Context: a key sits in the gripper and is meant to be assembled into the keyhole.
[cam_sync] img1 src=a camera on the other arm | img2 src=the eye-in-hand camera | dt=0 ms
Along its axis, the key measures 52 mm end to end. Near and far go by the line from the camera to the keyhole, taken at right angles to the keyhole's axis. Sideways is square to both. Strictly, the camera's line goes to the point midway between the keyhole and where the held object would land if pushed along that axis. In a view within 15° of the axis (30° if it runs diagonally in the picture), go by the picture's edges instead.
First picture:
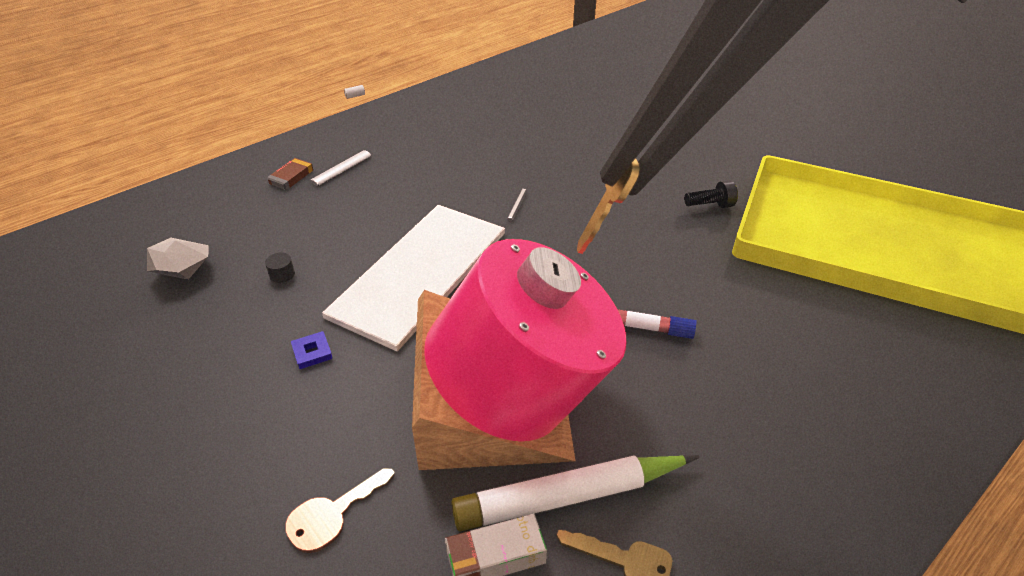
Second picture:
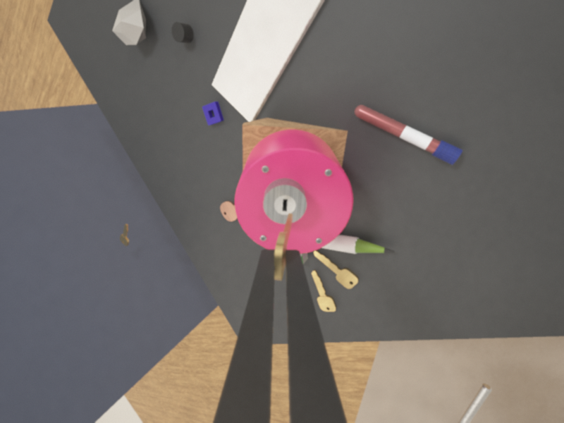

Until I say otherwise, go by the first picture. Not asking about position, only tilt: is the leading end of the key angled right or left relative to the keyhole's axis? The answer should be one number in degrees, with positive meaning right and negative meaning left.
8
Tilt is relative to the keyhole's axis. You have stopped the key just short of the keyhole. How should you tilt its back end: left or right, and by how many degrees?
Right, 8°
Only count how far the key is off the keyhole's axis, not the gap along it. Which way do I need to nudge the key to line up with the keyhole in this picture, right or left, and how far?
Left, 3 mm
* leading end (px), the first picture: (579, 251)
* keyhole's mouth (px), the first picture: (555, 269)
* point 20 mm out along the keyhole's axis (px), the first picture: (579, 239)
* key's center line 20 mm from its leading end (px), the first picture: (598, 217)
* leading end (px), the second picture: (290, 217)
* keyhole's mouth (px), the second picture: (284, 205)
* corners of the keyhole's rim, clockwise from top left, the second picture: (283, 199), (287, 199), (286, 211), (282, 211)
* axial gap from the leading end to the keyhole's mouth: 15 mm
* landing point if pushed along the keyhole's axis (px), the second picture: (290, 206)
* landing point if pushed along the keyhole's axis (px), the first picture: (562, 272)
